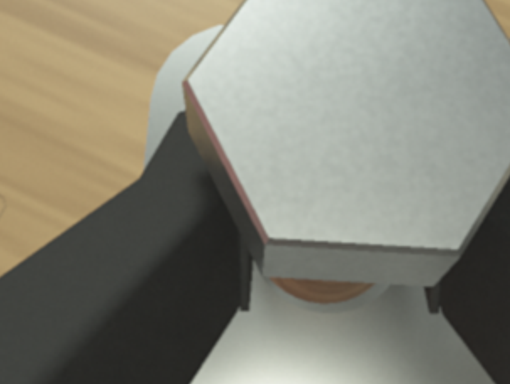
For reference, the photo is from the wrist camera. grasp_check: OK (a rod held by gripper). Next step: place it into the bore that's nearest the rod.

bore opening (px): (328, 235)
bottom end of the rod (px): (324, 232)
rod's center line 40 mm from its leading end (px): (359, 120)
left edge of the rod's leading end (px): (252, 231)
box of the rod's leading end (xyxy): [252, 163, 395, 303]
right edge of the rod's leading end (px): (395, 233)
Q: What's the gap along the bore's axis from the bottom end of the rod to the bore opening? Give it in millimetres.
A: Unclear from nearly end-on: roughly 0 to 8 mm. A side view would help.
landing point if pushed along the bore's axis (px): (323, 235)
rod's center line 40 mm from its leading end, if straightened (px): (346, 120)
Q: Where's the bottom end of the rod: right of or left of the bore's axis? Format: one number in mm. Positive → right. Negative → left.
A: -0.6
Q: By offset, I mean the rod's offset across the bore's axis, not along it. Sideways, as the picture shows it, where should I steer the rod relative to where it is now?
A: Further right
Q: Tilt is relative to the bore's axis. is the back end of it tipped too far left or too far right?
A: right
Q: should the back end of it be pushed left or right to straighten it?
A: left
